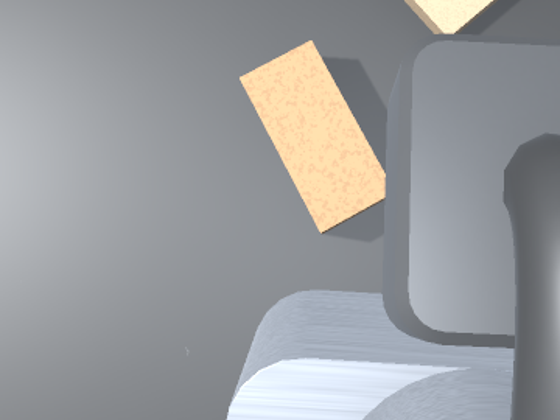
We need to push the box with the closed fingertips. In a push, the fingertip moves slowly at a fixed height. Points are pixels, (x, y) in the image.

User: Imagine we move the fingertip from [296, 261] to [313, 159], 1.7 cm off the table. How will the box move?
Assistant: It slides, and turns counterclockwise by about 15° (seen from above).
